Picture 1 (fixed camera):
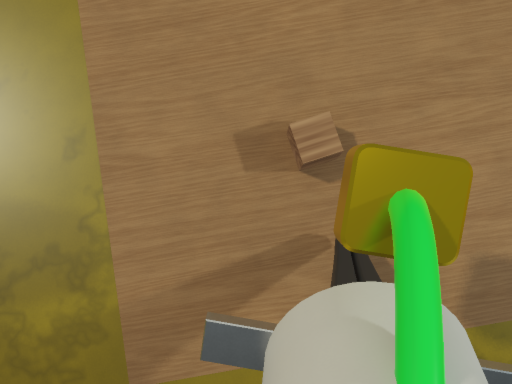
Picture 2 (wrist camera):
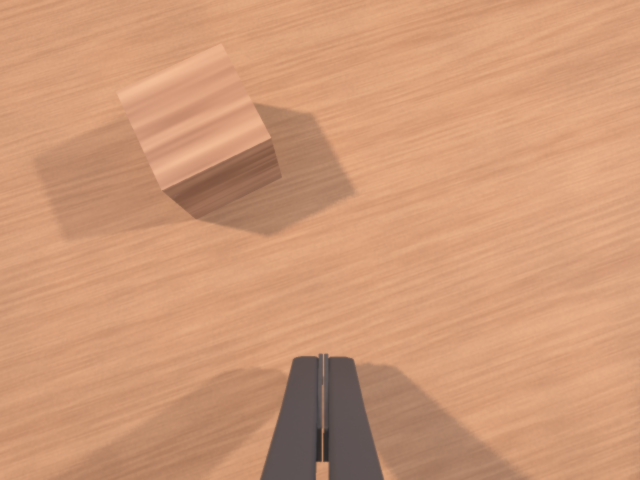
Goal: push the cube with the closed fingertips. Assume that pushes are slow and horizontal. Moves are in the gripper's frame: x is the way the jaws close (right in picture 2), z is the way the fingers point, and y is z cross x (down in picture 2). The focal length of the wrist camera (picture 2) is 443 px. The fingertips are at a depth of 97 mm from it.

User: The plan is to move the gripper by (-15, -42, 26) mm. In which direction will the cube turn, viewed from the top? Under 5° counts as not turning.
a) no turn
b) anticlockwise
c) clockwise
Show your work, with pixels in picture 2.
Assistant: The push goes from (323, 368) to (263, 154).
In picture 2, it goes mostly up.
The center of mass is at (207, 138).
The push's line passes right of the center of mass.
Pushing up, right of the center of mass, turns it counterclockwise.
Answer: b
